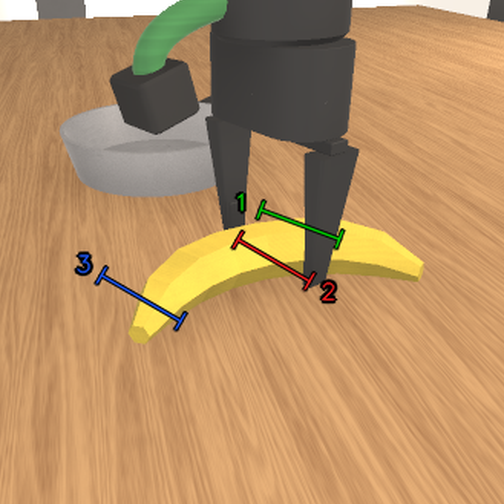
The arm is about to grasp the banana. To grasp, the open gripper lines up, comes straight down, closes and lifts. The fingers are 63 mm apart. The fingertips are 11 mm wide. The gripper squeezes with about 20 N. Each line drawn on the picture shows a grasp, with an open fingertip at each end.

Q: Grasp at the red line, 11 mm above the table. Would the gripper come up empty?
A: No.
